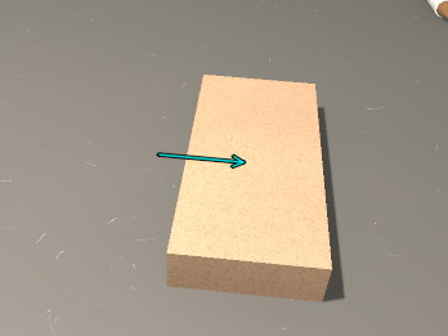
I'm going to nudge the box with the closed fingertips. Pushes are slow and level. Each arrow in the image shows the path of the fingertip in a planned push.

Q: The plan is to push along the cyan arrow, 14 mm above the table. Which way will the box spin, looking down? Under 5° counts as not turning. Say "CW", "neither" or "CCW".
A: neither
